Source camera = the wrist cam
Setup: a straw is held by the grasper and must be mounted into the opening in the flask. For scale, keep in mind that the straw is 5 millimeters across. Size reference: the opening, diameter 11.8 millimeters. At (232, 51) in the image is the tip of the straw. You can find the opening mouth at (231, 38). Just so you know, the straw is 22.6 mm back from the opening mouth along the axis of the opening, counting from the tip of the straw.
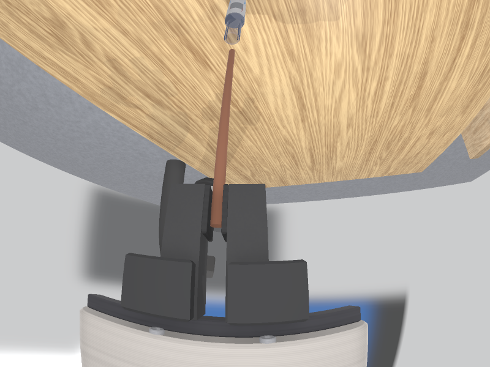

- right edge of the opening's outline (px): (238, 39)
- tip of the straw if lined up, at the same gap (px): (230, 51)
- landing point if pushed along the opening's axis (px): (233, 38)
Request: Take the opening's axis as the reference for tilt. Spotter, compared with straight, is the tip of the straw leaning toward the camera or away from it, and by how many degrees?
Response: Away from the camera, 11°
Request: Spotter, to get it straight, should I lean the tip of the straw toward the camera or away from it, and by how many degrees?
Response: Toward the camera, 11°
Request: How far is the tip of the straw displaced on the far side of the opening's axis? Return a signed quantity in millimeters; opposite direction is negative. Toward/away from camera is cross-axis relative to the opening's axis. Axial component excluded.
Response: 0.1
